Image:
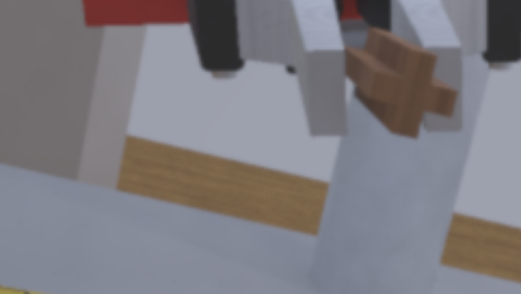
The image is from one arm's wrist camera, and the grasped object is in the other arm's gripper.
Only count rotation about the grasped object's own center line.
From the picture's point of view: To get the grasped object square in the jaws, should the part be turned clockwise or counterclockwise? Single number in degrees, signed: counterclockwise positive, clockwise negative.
16
